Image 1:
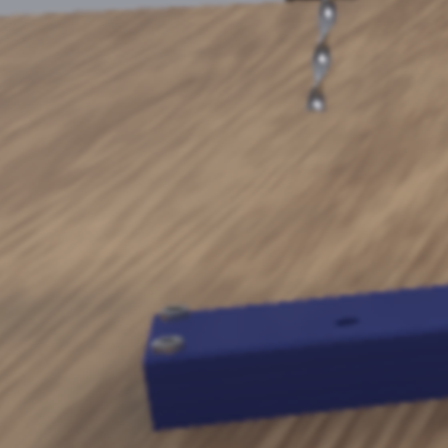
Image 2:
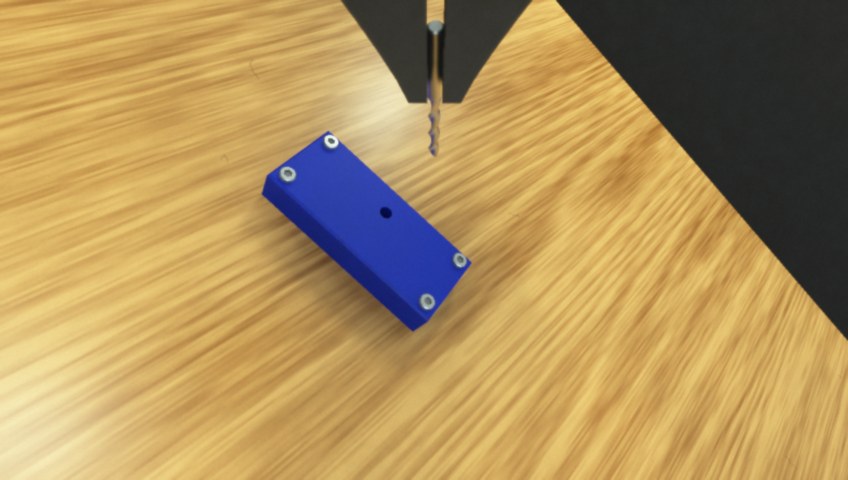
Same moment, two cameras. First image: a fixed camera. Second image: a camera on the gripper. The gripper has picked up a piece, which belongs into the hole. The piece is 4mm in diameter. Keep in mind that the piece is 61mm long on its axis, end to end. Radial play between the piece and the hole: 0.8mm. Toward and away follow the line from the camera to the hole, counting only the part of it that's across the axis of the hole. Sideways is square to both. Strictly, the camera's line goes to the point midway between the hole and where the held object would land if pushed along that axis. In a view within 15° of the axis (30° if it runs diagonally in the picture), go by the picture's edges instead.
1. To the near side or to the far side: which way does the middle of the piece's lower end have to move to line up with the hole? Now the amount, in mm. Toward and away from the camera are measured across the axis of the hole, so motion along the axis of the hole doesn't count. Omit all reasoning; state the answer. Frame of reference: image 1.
0 mm

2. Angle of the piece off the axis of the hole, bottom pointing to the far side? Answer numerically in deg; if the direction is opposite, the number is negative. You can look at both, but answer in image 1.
-23

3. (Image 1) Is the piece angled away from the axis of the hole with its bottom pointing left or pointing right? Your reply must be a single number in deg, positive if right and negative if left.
-14

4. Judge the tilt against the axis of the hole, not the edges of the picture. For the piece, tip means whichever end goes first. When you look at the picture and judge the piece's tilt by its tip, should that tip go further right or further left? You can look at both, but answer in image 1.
The tip should go further right.
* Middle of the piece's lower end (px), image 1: (315,111)
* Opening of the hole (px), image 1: (346,322)
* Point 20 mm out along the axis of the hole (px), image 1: (334,233)
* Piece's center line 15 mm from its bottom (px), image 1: (323,42)
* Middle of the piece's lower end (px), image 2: (433,152)
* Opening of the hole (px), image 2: (386,212)
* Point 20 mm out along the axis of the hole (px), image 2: (403,189)
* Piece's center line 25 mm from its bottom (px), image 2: (434,112)
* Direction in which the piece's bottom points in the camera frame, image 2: [0.01, 0.31, 0.95]
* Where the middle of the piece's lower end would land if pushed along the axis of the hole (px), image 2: (386,214)
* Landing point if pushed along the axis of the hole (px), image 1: (343,321)
